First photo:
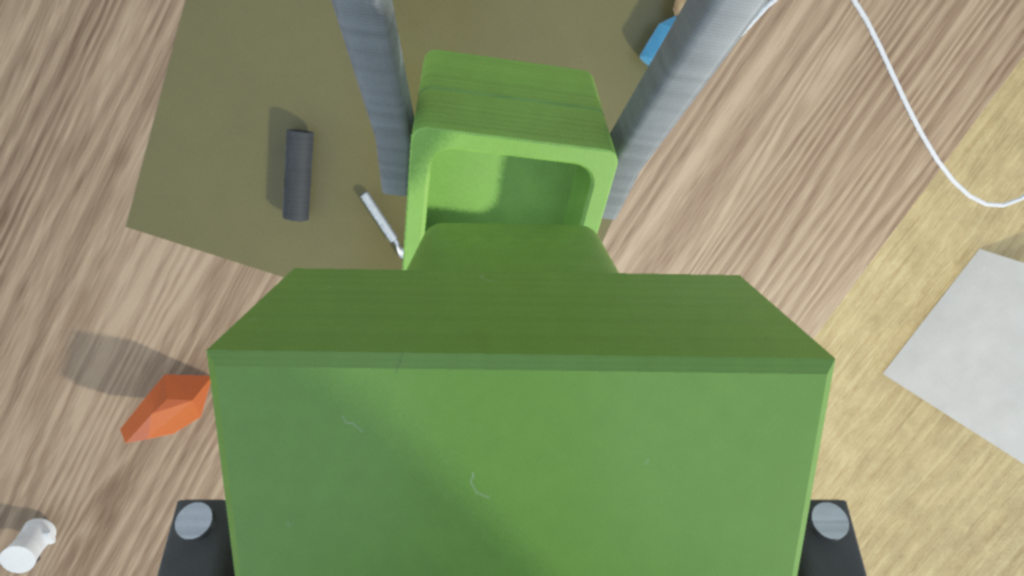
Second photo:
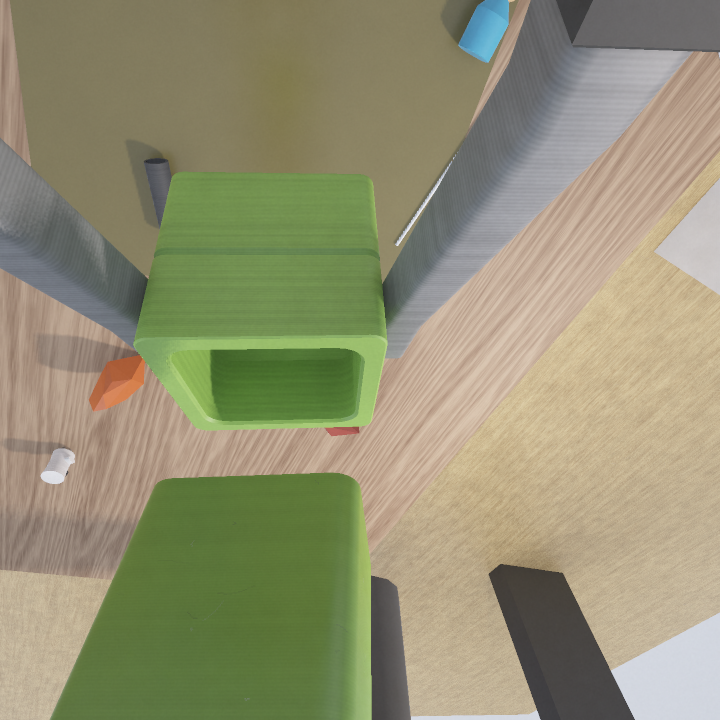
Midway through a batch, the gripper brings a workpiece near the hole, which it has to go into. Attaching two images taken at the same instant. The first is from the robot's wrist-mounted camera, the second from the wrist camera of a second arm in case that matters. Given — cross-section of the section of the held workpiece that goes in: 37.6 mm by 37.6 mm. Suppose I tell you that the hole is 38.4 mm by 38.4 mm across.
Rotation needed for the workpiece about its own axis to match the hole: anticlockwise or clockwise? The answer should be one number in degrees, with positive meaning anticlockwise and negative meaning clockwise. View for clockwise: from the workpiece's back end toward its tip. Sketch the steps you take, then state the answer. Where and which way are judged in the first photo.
Across its tip, its midline runs from [422, 308] to [597, 310]
Matched to the hole, that would run from [423, 297] to [596, 321]
So it's rolled about 7° anticlockwise
So: -7
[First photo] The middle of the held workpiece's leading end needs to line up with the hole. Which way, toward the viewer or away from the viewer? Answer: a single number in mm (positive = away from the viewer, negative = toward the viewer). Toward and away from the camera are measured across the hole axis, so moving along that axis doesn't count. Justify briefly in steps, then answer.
The first photo: tip at [510, 309], hole at [503, 225]
The second photo: tip at [272, 534], hole at [275, 392]
Let g be the gap along the axis, d the offset away from the first photo's camera, and s the offset to the right in the first photo
s ≈ 0.7 mm
In the first photo it looks 18.0 mm out along the axis: 0.58 g + 0.82 d = 18.0
In the second photo it looks 28.0 mm out along the axis: 0.91 g + 0.4 d - 0.13 s = 28.0
Solving: g = 30.8 mm, d = 0.2 mm
So: -0.2
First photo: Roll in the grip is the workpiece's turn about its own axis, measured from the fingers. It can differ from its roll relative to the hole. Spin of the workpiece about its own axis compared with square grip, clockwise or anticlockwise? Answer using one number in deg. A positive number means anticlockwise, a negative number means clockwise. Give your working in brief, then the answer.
Across its tip, its midline runs from [422, 308] to [597, 310]
Square in the fingers, that would run from [422, 309] to [597, 309]
So it's rolled about 1° clockwise
So: -1
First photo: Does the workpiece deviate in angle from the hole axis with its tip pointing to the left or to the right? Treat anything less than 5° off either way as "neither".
neither
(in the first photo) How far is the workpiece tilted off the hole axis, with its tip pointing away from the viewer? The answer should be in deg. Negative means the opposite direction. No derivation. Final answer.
23
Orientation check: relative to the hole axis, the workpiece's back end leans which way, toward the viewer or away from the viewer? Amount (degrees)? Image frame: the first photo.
toward, 23°
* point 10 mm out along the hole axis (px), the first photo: [504, 250]
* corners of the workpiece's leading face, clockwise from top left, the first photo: [420, 222], [602, 225], [592, 390], [424, 387]
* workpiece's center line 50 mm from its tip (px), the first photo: [512, 425]
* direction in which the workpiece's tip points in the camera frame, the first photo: [-0.01, -0.30, 0.95]
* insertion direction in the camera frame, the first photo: [-0.03, -0.65, 0.76]
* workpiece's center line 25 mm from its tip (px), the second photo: [244, 683]
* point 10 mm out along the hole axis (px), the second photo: [273, 433]
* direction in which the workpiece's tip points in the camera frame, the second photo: [0.02, -0.62, 0.78]
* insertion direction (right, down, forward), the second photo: [-0.05, -0.87, 0.48]
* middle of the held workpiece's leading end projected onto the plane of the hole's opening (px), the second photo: [278, 392]
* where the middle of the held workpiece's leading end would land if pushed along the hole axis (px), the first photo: [506, 226]
